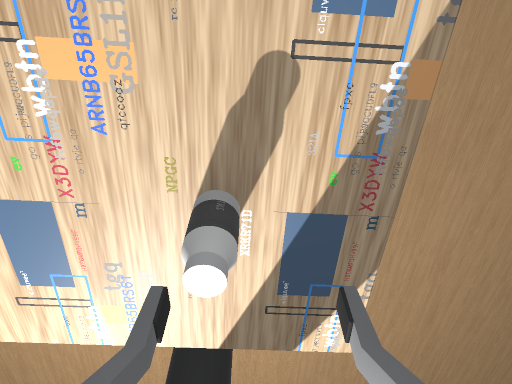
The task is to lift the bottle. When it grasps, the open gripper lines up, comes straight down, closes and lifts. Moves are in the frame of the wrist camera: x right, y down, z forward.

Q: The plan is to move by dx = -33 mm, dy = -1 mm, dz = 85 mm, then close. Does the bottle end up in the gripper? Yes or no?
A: Yes

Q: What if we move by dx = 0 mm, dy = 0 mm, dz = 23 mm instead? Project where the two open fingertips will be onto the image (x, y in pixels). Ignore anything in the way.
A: (181, 282) and (326, 282)

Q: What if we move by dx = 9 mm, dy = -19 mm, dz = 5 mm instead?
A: (193, 250) and (356, 250)

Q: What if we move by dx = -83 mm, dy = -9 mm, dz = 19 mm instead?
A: (3, 265) and (153, 265)

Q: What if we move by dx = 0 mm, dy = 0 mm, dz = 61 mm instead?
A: (194, 265) and (313, 265)

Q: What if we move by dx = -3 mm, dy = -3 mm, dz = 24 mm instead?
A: (174, 276) and (319, 276)

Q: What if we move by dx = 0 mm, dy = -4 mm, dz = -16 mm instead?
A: (158, 299) and (347, 299)

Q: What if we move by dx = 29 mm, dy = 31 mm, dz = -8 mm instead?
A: (237, 380) and (414, 379)
